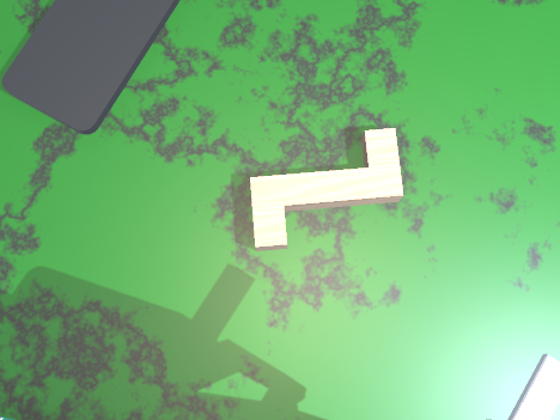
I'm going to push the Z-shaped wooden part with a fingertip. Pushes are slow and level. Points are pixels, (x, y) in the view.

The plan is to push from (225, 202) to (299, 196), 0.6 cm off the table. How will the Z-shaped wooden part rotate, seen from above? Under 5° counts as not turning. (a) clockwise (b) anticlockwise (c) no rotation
c
